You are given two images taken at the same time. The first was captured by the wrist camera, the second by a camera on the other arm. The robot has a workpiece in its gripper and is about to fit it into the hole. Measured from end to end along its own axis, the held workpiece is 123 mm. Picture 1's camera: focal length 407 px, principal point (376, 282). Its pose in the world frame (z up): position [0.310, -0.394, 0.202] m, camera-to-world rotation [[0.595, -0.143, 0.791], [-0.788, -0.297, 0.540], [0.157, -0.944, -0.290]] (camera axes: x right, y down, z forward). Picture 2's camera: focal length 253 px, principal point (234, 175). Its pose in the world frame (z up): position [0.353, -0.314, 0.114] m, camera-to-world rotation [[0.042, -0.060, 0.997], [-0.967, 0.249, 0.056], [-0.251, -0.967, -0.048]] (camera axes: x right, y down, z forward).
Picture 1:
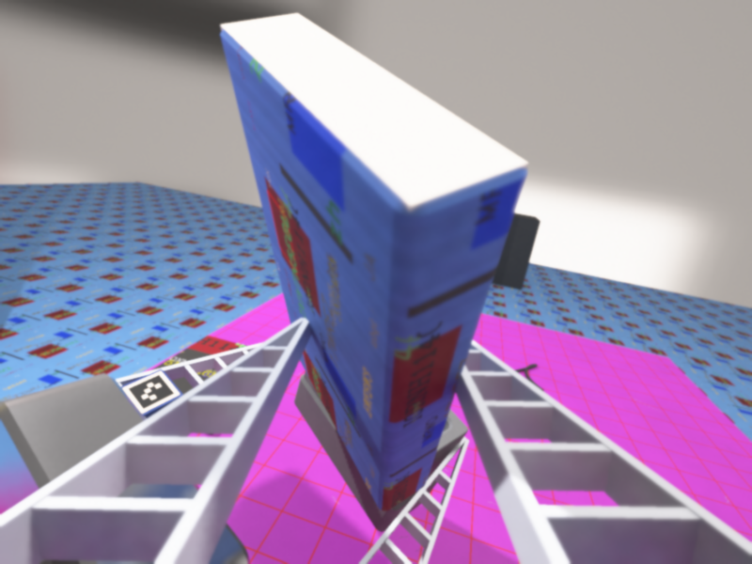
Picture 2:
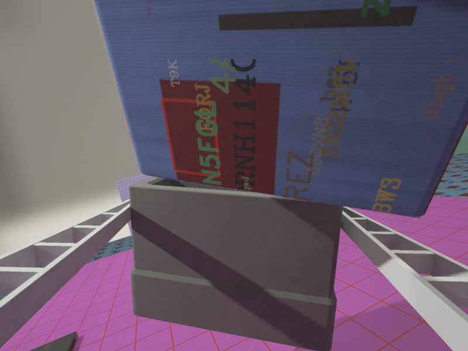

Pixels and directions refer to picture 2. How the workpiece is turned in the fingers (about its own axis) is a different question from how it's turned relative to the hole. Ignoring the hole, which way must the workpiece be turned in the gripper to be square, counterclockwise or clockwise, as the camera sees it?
It must be turned clockwise in the gripper.
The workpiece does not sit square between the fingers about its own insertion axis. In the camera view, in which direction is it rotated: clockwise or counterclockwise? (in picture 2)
Counterclockwise
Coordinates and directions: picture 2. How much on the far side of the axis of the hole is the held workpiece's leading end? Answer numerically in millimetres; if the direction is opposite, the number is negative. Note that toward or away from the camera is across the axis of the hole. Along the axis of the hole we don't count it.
-37.5
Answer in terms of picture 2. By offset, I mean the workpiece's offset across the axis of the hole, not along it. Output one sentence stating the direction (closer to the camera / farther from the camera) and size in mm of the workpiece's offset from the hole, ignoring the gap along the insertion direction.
The workpiece is 37.5 mm closer to the camera.
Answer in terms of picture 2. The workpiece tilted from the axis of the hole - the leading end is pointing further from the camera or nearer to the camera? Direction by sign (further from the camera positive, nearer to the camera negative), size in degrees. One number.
21
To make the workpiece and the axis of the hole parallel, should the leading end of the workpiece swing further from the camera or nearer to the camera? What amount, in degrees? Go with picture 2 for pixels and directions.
21° nearer
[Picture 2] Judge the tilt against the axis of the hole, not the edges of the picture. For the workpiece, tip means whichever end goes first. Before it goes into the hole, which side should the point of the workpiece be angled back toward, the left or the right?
It should be angled back toward the left.
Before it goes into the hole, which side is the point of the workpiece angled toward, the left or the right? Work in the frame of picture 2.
It's angled toward the right.
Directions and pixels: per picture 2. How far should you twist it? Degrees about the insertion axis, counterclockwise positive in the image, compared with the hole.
+6
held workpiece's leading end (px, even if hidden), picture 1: (355, 412)
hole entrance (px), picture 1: (387, 374)
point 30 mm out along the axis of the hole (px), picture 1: (408, 328)
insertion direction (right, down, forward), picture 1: [-0.28, 0.80, 0.53]
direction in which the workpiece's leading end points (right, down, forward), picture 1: [-0.01, 0.68, 0.74]
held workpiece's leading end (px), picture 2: (266, 175)
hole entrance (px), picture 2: (234, 184)
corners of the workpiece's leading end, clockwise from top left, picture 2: (140, 174), (170, 148), (404, 176), (423, 218)
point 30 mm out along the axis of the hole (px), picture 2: (236, 112)
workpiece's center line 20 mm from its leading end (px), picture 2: (269, 102)
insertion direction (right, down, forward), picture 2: [-0.02, 0.98, 0.20]
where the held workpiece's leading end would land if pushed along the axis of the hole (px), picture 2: (265, 216)
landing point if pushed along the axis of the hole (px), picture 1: (348, 430)
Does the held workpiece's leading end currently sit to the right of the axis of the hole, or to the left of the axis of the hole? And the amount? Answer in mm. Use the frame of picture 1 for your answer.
6.2 mm left
